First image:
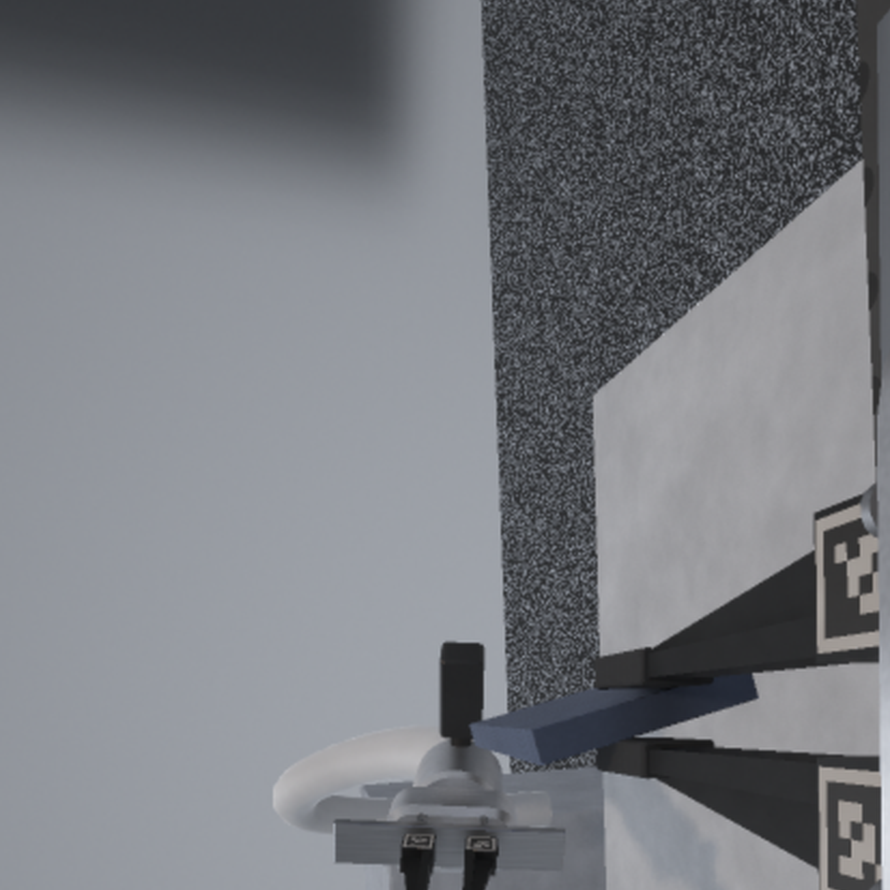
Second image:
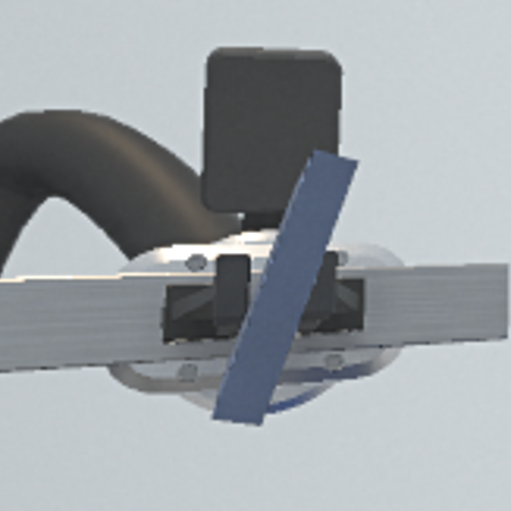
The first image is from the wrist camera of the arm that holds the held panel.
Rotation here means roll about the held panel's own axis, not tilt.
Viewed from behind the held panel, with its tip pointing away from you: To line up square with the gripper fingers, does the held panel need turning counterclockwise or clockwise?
Clockwise
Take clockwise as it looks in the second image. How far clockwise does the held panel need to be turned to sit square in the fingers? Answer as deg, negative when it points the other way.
-15
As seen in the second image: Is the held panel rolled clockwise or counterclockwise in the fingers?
Clockwise
